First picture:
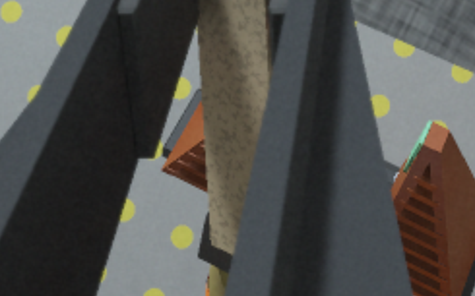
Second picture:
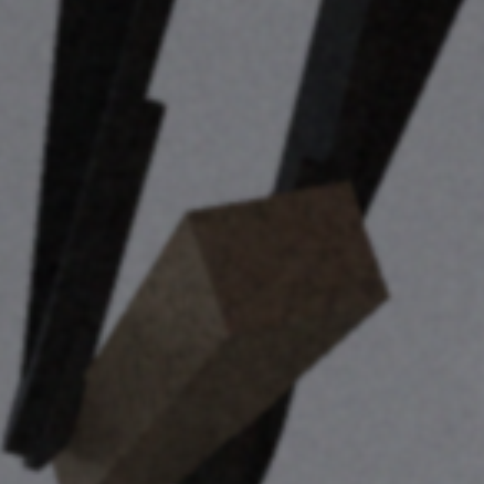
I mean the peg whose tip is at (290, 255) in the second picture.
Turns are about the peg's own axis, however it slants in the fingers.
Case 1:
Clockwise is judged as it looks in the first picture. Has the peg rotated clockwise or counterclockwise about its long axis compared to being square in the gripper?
Clockwise
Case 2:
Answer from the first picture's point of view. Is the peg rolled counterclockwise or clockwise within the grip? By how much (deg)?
Clockwise, 31°
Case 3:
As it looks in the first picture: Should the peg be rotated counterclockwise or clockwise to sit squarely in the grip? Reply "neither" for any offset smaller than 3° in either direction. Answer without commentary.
Counterclockwise
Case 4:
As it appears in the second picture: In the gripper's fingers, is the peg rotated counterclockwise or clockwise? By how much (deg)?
Counterclockwise, 31°
